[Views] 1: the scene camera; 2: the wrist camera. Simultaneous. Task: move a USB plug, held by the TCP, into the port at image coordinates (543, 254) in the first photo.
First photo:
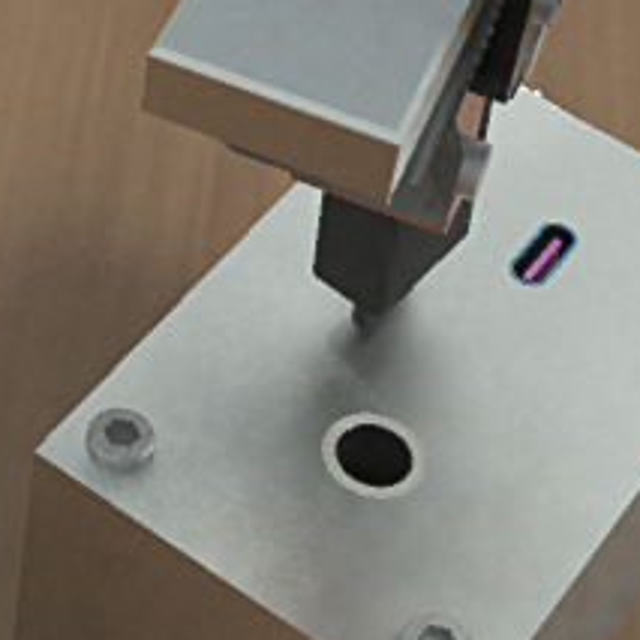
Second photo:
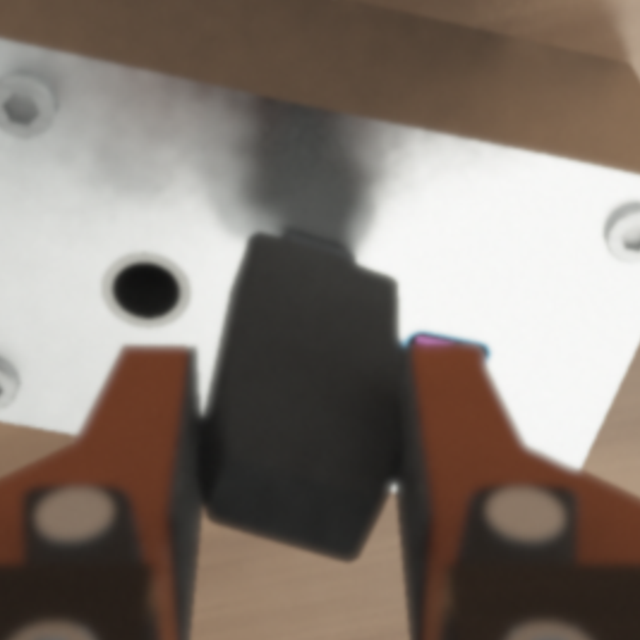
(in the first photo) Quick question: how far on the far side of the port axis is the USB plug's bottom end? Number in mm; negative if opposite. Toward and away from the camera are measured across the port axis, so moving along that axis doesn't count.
-12.3
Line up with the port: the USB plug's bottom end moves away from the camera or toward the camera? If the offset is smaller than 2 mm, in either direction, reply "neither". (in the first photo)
Away
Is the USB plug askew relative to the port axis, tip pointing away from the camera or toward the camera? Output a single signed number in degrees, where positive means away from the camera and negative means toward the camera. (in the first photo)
3
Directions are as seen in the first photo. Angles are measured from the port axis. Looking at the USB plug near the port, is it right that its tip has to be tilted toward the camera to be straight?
Yes
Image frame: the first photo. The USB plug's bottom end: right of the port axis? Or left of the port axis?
Left
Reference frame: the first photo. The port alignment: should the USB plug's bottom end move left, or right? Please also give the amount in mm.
Right, 13.5 mm
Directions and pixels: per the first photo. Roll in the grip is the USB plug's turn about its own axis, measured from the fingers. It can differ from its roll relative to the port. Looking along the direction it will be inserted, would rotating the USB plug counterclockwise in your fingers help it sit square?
Yes
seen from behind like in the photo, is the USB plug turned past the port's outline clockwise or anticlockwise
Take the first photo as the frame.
clockwise
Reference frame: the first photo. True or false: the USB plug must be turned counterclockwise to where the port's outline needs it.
True
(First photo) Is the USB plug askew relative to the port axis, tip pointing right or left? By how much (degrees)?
Right, 2 degrees
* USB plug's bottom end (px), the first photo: (382, 301)
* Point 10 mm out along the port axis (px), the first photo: (563, 183)
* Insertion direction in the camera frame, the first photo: [-0.06, 0.79, 0.60]
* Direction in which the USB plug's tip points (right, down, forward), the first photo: [0.00, 0.77, 0.63]
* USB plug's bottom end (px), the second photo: (317, 251)
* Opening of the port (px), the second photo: (447, 349)
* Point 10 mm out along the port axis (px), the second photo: (458, 407)
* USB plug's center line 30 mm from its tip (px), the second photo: (300, 432)
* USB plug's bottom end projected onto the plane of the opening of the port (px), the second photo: (317, 249)
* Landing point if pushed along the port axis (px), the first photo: (382, 304)
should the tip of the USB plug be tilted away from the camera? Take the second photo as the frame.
no
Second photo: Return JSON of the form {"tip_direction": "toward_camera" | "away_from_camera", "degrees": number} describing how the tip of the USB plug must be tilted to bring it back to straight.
{"tip_direction": "toward_camera", "degrees": 2}
